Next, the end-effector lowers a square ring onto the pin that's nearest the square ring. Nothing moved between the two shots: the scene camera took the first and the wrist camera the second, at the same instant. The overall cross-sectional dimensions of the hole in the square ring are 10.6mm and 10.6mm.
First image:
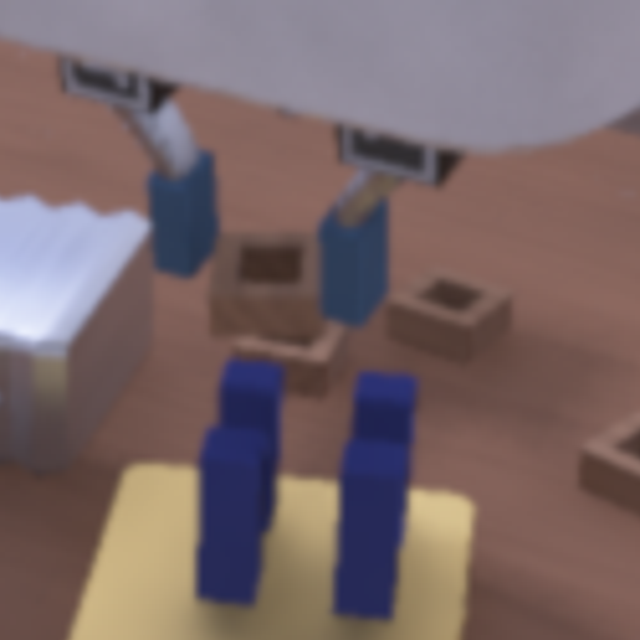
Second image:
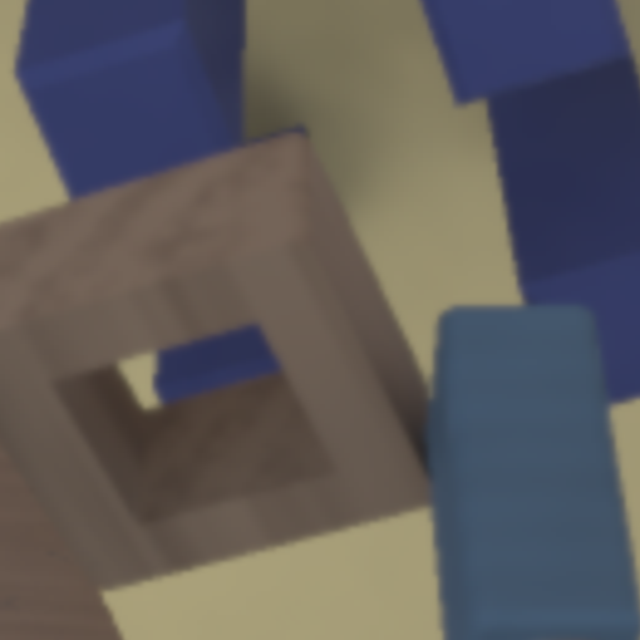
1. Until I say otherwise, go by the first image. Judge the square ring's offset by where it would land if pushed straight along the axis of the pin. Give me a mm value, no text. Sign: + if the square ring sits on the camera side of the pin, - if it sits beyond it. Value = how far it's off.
3.9

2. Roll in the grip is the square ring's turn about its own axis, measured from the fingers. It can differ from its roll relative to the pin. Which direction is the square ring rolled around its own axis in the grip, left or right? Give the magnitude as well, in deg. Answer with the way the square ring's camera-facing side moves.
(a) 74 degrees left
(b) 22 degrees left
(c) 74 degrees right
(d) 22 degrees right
d

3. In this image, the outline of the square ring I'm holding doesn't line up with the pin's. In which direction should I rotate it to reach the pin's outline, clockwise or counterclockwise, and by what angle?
Clockwise, 3°.

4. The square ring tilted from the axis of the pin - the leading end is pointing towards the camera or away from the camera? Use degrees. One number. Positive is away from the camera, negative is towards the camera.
8
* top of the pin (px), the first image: (251, 373)
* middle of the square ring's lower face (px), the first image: (271, 306)
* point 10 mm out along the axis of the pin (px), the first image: (253, 320)
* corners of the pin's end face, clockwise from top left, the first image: (230, 359), (278, 363), (273, 387), (223, 382)
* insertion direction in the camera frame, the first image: [0.00, 0.87, 0.48]
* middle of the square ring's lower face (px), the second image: (199, 311)
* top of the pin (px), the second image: (129, 130)
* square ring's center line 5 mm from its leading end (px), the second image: (197, 380)
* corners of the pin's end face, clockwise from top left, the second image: (33, 89), (173, 46), (223, 169), (86, 210)
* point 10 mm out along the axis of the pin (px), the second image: (120, 223)
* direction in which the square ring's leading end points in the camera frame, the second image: [0.02, -0.63, 0.77]
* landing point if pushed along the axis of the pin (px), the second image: (204, 166)
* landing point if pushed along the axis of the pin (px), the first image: (267, 385)

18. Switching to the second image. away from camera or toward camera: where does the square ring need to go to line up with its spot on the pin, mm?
toward camera, 2.0 mm

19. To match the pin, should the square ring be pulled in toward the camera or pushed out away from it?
Pulled in
